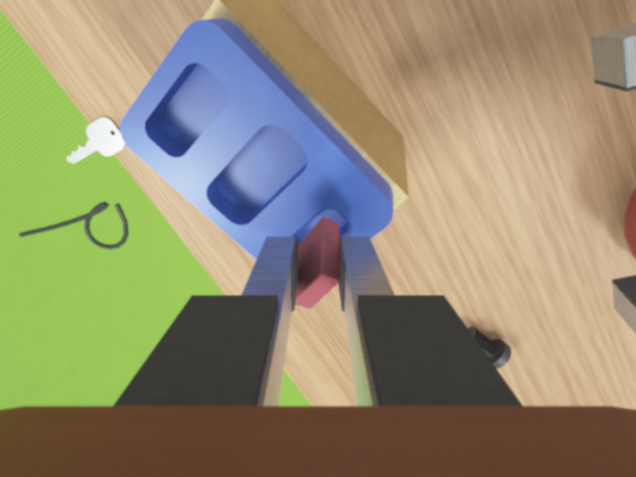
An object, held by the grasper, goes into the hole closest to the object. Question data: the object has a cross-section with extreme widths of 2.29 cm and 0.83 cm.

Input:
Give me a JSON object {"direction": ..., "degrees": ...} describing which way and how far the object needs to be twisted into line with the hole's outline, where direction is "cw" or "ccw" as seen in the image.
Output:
{"direction": "cw", "degrees": 13}

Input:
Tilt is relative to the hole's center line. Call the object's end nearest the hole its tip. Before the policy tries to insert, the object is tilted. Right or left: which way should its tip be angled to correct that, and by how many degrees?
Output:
Right, 12 degrees

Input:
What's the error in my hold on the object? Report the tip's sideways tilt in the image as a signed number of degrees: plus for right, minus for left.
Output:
-12°

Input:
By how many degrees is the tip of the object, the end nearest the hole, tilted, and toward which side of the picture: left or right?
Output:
12° to the left

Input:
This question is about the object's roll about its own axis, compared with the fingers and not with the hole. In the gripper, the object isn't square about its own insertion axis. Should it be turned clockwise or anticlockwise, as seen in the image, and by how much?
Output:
anticlockwise, 30°

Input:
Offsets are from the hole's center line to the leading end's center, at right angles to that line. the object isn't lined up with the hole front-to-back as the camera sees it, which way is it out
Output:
forward, toward the camera

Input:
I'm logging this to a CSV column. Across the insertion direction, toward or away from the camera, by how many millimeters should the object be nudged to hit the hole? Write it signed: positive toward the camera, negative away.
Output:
-8

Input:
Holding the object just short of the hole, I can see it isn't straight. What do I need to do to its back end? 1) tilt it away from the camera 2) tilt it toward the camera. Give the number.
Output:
2

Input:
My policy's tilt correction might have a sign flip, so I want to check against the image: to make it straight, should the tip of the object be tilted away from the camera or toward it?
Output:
The tip should be tilted away from the camera.
